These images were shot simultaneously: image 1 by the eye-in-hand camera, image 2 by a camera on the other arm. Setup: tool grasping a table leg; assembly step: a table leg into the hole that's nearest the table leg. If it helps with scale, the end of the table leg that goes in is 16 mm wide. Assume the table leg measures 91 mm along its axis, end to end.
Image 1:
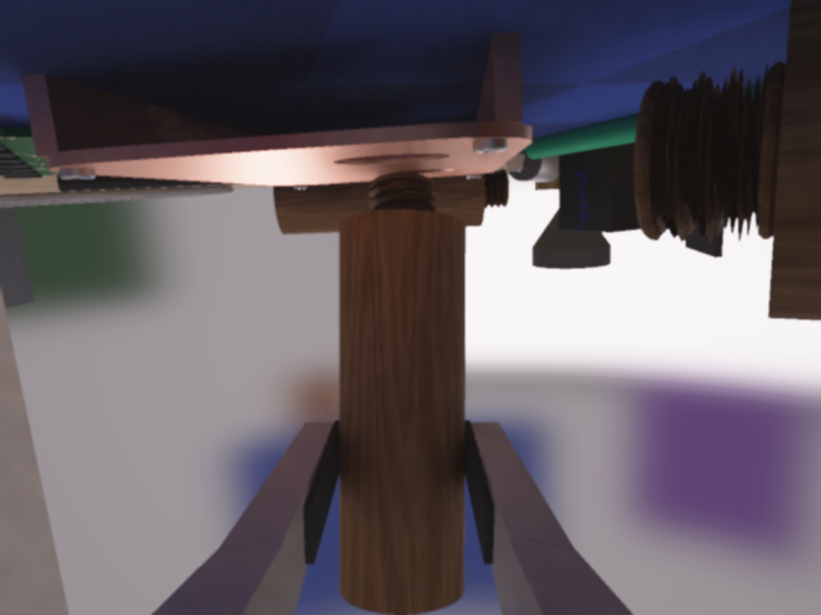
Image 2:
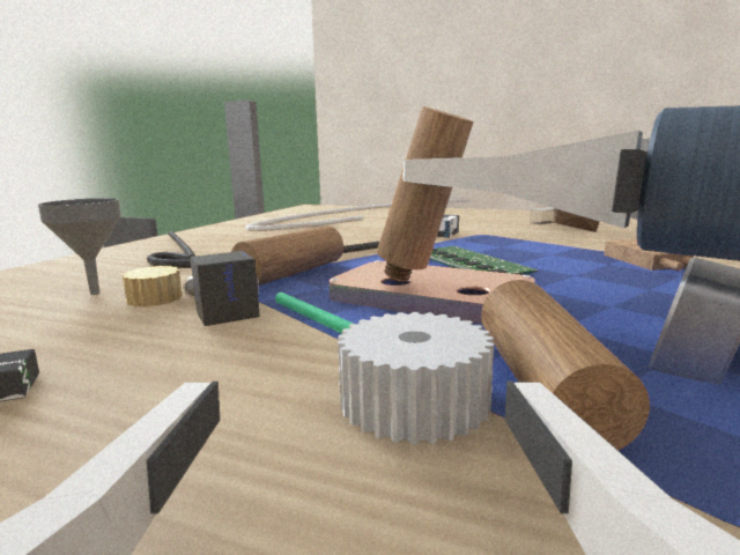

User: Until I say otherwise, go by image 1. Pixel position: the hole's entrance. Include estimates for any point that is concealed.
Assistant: [416, 172]

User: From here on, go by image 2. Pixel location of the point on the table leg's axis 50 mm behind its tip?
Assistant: [423, 191]

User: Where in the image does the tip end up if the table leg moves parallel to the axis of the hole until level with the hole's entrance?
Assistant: [396, 279]

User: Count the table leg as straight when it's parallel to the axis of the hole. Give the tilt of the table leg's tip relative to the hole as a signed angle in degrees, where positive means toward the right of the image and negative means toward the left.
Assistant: -17°

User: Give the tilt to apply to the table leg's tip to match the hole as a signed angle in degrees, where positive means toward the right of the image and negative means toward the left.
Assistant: +17°

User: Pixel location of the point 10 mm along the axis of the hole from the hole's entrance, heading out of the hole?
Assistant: [395, 264]

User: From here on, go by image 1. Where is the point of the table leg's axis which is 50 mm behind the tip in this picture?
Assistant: [402, 396]

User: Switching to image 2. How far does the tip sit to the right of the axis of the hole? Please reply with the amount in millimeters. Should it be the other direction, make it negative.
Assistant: 0.4

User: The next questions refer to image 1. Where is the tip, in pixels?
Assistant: [402, 183]

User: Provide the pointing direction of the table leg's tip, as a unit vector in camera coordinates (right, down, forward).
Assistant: [0.00, -0.99, 0.12]

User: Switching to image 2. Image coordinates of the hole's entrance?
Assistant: [395, 281]

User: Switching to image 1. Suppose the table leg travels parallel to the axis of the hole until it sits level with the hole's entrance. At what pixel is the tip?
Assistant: [402, 173]

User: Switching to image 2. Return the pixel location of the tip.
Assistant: [396, 275]

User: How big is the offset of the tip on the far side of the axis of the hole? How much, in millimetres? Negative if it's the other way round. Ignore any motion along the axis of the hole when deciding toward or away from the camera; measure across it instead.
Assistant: 3.7

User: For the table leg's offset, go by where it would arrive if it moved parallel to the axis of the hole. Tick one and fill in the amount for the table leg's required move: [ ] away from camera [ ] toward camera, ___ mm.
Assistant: Toward camera, 3.7 mm

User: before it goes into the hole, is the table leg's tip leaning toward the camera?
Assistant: no

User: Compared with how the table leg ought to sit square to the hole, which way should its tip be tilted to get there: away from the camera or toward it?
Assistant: Toward it

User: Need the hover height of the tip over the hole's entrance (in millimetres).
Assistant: 2.4 mm
